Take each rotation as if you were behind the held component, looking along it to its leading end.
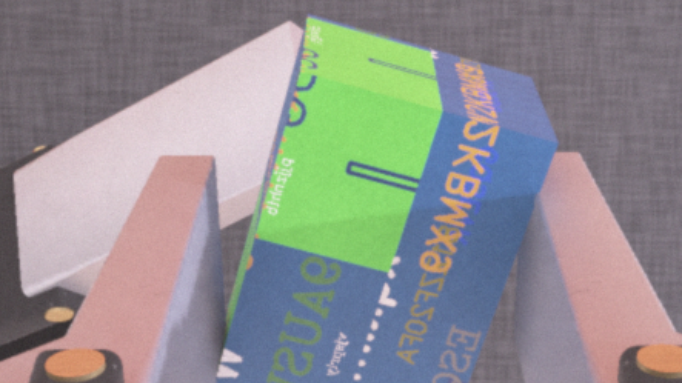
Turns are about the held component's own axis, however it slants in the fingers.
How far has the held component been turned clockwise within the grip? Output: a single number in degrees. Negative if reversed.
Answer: 17
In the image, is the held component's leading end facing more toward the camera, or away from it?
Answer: away
